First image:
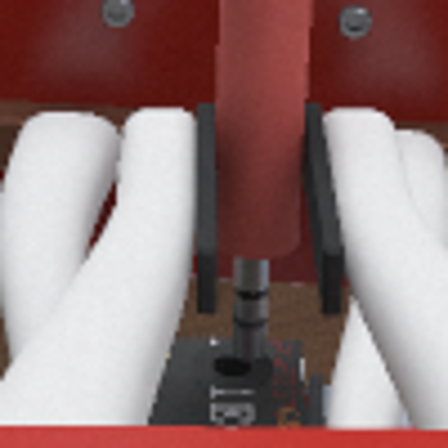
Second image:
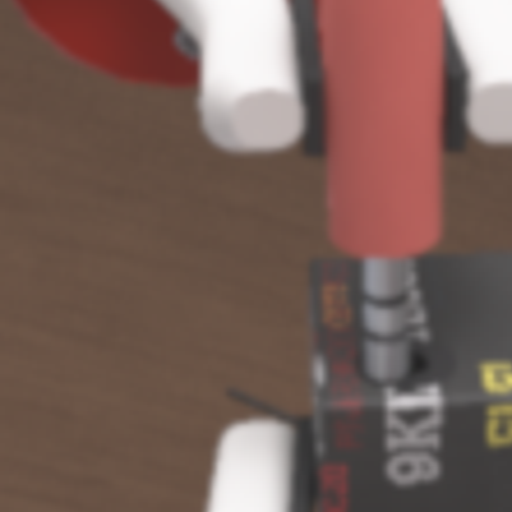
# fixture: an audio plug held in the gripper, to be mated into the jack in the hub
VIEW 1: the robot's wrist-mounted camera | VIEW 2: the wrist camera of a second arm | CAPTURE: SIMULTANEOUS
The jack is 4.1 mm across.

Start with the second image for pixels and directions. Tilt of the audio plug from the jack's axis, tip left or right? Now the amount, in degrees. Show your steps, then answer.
Tip at [387, 373]
30 mm back along its center line: [382, 43]
If it were straight, that would be at [387, 38]
The difference has a component of 5.1 px left
At about 13.31 px/mm, that's 5.1 / 13.31 = 0.4 mm
Its tail end leans asin(0.4 / 30) = 1° that way, so its tip points right
So: right, 1°
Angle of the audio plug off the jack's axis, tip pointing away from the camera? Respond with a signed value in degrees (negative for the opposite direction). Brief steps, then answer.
Tip at [387, 373]
30 mm back along its center line: [382, 43]
If it were straight, that would be at [387, 38]
The difference has a component of 5.1 px toward the camera
At about 4.73 px/mm, that's 5.1 / 4.73 = 1.1 mm
Its tail end leans asin(1.1 / 30) = 2° that way, so its tip points away from the camera
So: 2
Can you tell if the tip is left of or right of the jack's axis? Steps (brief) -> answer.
Tip at [387, 373], jack at [405, 363]
Gap along the axis ≈ 0.2 mm
Pushed straight in, it lands at [387, 375]
Its miss has a component of 18.4 px left
Scale that way ≈ 11.57 px/mm
Offset = 18.4 / 11.57 = 1.6 mm
So: left
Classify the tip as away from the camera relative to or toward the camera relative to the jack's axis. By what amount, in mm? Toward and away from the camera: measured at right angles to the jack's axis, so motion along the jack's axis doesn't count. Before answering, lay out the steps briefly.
The second image: tip at [387, 373], jack at [405, 363]
The first image: tip at [248, 355], jack at [231, 366]
Let g be the gap along the axis, d the offset away from the second image's camera, and s the offset to the right in the second image
s ≈ -1.6 mm
In the second image it looks -0.9 mm out along the axis: 0.85 g + 0.53 d = -0.9
In the first image it looks 1.2 mm out along the axis: 0.83 g - 0.56 d + 0.03 s = 1.2
Solving: g = 0.2 mm, d = -2.0 mm
So: toward, 2.0 mm
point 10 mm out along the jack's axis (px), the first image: [234, 285]
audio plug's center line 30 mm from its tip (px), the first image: [261, 97]
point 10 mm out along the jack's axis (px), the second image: [406, 262]
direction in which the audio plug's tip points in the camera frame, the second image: [0.04, 0.82, 0.57]
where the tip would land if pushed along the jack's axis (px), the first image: [247, 357]
